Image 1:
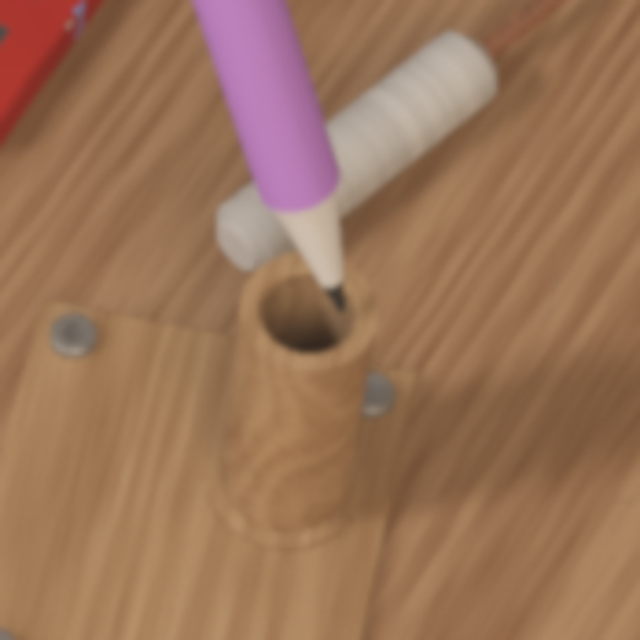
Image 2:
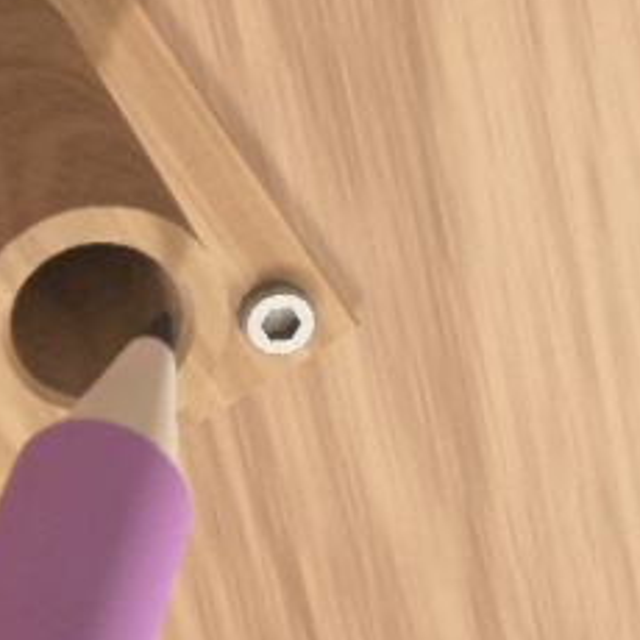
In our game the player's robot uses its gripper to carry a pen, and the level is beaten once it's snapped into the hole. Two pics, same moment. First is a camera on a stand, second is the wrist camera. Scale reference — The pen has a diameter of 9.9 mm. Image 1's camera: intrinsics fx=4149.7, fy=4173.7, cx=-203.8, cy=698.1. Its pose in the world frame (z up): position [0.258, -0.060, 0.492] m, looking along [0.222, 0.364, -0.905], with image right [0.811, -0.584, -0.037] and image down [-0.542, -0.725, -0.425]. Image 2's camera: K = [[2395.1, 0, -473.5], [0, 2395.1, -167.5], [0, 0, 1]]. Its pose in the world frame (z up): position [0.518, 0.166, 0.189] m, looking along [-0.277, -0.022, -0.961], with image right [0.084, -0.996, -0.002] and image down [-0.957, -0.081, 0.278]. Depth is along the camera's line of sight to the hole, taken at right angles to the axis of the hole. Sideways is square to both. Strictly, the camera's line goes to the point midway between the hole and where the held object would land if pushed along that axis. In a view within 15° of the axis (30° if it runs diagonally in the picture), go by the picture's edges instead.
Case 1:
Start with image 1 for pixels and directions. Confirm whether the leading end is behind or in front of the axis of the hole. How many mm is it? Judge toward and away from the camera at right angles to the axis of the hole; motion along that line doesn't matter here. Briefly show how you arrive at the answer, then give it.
Image 1: leading end at (341, 309), hole at (309, 310)
Image 2: leading end at (164, 318), hole at (98, 326)
Let g be the gap along the axis, d the offset away from image 1's camera, and s the offset to the right in image 1
s ≈ 3.9 mm
In image 1 it looks 0.7 mm out along the axis: 0.51 g + 0.86 d - 0.01 s = 0.7
In image 2 it looks 1.2 mm out along the axis: 0.51 g - 0.84 d - 0.18 s = 1.2
Solving: g = 2.6 mm, d = -0.7 mm
=> 0.7 mm in front
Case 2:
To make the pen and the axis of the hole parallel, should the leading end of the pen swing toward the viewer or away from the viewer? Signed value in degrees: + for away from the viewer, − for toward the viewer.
13
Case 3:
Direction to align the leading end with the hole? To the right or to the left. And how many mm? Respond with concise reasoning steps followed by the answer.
Leading end at (341, 309), hole at (309, 310)
Gap along the axis ≈ 2.5 mm
Pushed straight in, it lands at (339, 320)
Its miss has a component of 32.0 px to the right
Scale that way ≈ 8.2 px/mm
Offset = 32.0 / 8.2 = 3.9 mm
=> 3.9 mm left
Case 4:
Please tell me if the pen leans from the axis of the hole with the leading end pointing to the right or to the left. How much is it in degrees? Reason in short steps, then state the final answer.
Leading end at (341, 309)
30 mm back along its center line: (281, 128)
If it were straight, that would be at (362, 176)
The difference has a component of 87.6 px to the left
At about 8.65 px/mm, that's 87.6 / 8.65 = 10.1 mm
Its rear end leans asin(10.1 / 30) = 20° that way, so its leading end points to the right
=> 20° right
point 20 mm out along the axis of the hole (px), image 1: (321, 224)
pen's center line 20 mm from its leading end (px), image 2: (104, 485)
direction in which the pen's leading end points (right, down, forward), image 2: [0.40, -0.29, 0.87]
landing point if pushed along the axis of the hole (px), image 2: (154, 299)
